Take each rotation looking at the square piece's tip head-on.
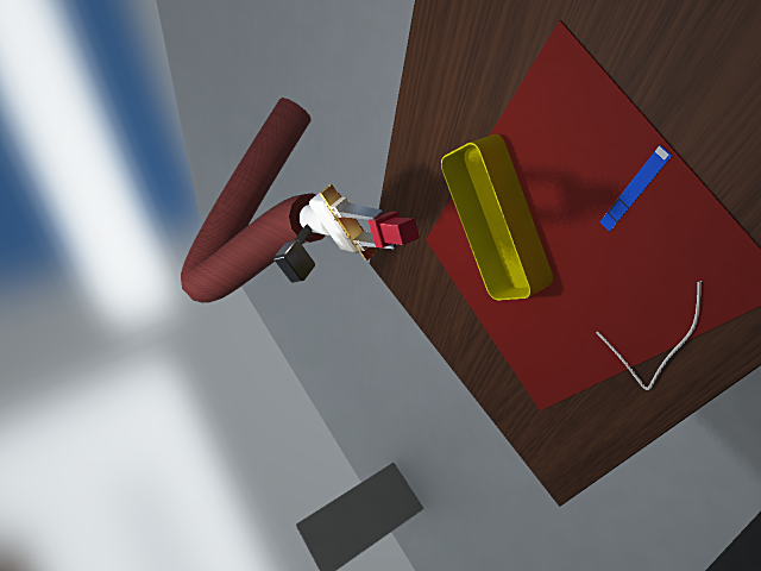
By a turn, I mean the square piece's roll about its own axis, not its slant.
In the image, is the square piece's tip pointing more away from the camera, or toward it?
Toward
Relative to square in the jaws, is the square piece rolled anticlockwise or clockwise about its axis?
Clockwise
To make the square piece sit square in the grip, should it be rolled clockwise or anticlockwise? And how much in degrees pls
Anticlockwise, 19°
